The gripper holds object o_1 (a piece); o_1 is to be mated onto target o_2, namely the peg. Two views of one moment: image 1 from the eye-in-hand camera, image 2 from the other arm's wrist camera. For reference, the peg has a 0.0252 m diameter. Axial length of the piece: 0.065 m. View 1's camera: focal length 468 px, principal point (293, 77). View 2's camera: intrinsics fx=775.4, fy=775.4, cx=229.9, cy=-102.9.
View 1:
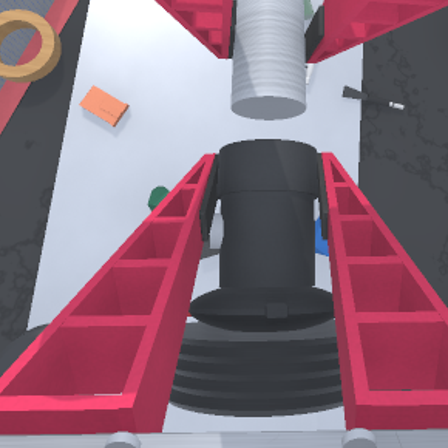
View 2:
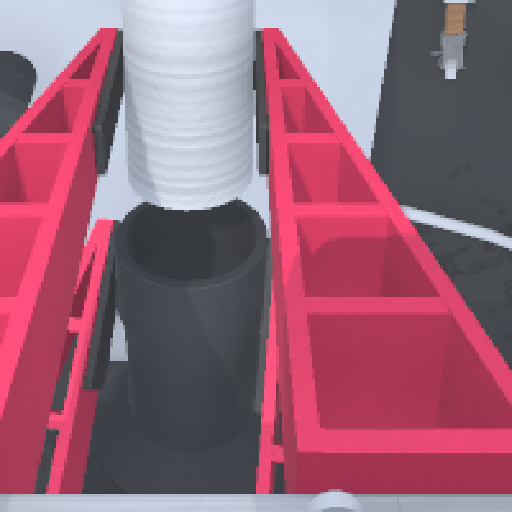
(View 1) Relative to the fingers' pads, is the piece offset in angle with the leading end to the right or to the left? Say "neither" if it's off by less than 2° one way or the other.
neither
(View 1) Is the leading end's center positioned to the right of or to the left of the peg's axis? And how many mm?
0.0 mm
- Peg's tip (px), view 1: (268, 109)
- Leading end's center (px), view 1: (268, 151)
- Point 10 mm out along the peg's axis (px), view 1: (268, 138)
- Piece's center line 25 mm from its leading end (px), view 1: (267, 232)
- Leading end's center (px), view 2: (191, 233)
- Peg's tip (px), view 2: (190, 171)
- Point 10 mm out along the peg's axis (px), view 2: (191, 215)
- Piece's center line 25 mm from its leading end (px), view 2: (192, 336)
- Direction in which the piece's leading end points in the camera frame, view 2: [0.00, -0.97, -0.23]
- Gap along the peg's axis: 14.4 mm
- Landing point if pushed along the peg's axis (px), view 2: (190, 171)
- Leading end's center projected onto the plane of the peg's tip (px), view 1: (268, 109)
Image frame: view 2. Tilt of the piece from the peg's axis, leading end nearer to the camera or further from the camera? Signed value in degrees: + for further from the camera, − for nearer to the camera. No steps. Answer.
0
